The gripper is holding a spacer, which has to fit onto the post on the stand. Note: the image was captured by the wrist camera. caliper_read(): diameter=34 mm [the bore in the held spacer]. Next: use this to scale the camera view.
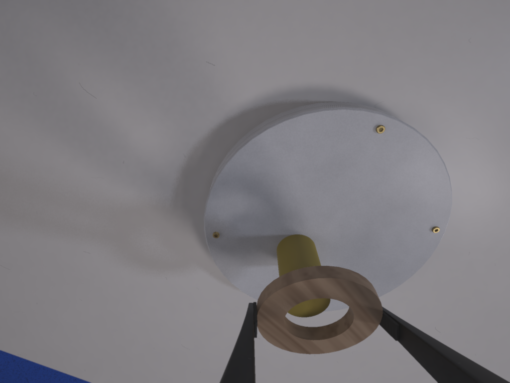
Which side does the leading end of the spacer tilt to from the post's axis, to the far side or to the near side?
Near side

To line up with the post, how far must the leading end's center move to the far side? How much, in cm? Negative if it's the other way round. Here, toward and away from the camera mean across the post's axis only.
0.00
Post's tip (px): [306, 301]
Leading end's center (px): [315, 307]
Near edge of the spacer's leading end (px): [307, 266]
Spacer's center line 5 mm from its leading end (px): [317, 316]
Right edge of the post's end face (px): [330, 297]
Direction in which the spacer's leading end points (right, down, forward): [0.00, -0.53, 0.85]
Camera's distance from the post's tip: 16.0 cm
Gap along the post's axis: 0.46 cm
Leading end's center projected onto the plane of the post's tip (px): [314, 300]
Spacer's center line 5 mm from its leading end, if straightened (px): [317, 315]
